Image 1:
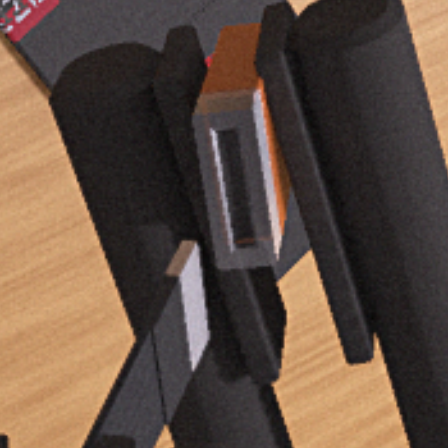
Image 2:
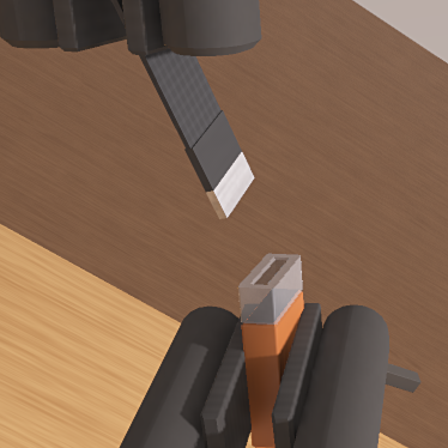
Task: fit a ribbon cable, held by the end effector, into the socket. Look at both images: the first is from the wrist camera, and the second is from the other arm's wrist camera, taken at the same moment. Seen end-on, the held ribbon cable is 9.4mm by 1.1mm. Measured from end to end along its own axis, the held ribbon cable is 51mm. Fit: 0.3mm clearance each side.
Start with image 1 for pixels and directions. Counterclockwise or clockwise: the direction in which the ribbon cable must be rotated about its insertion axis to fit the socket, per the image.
counterclockwise
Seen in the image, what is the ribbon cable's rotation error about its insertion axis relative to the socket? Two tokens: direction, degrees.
clockwise 7
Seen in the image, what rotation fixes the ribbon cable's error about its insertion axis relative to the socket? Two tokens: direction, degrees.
anticlockwise 7
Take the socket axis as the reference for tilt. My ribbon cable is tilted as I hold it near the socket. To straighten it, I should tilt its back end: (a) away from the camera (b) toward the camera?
b
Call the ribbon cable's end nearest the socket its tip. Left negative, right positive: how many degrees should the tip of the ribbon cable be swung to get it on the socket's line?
-8°
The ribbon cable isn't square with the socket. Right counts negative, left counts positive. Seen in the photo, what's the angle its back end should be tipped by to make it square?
-8°
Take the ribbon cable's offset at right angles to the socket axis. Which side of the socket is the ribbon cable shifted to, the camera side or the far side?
The far side, 4 mm.
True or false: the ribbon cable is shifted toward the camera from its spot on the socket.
False
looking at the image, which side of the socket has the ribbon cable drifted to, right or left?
left
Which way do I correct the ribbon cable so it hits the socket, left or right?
right
